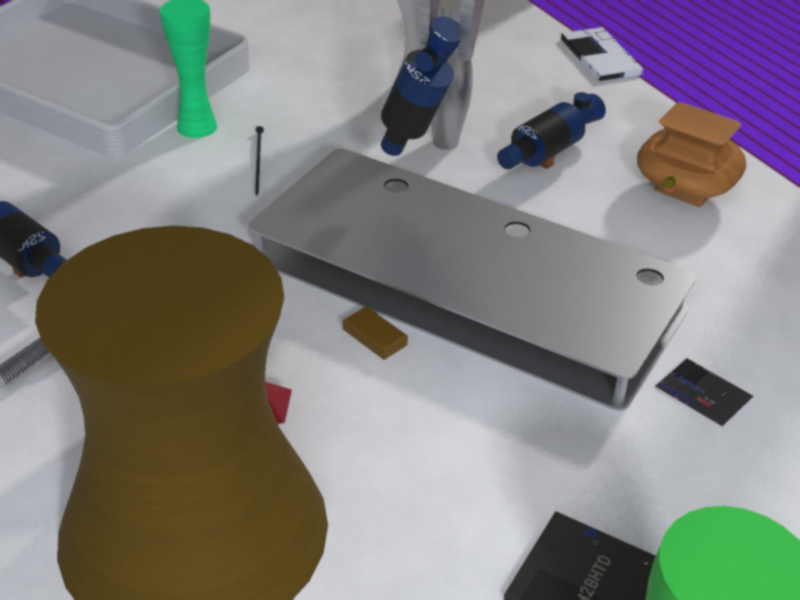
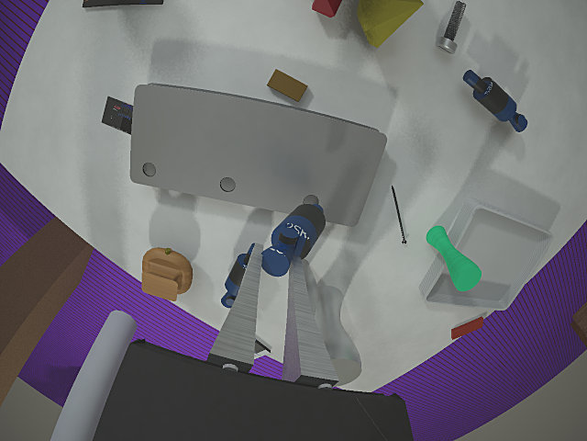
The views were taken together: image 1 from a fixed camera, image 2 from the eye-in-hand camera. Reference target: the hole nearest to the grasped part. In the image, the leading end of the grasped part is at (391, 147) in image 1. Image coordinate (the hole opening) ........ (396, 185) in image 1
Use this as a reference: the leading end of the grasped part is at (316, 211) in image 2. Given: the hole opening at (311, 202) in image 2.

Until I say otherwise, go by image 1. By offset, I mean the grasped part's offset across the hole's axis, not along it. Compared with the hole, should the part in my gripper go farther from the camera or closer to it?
It should go farther from the camera.
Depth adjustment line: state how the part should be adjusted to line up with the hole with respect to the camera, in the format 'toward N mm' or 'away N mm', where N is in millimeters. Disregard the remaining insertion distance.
away 3.8 mm
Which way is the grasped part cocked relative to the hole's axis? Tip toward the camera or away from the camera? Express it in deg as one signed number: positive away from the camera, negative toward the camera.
12
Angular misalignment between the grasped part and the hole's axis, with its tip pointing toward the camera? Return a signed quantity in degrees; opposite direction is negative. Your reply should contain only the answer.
-12
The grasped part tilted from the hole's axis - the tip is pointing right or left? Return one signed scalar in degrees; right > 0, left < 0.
-18
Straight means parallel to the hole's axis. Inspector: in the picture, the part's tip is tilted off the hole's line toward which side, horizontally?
Left
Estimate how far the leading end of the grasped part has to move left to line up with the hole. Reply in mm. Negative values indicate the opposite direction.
-3.0
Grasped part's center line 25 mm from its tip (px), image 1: (407, 114)
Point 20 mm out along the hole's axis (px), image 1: (396, 154)
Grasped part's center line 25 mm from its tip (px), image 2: (306, 223)
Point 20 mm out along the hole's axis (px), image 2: (312, 212)
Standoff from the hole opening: 26.8 mm
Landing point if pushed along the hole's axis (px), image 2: (313, 197)
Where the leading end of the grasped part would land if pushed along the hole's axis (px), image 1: (390, 189)
